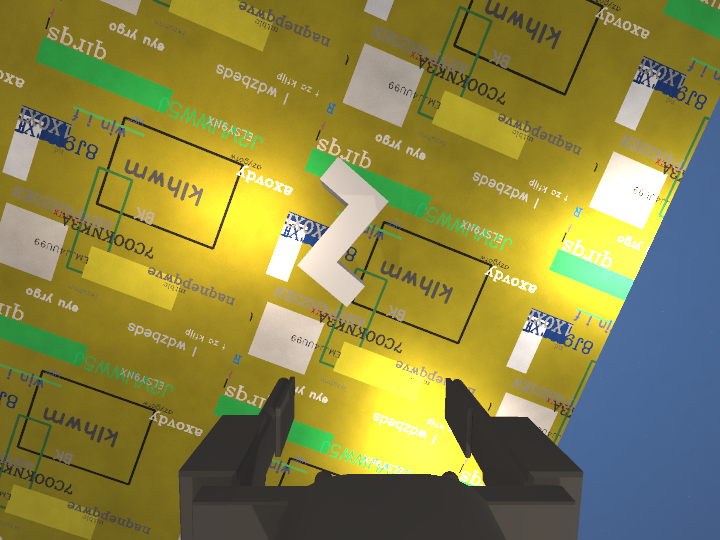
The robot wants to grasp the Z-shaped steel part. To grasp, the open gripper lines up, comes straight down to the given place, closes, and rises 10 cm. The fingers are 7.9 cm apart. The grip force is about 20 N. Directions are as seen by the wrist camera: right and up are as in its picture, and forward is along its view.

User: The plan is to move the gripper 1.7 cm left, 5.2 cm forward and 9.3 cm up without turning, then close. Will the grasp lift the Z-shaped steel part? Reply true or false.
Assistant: true

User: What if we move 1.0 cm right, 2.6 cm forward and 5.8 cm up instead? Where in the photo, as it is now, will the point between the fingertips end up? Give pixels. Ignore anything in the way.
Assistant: [384, 284]

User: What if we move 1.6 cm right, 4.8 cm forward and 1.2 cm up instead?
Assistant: [390, 349]
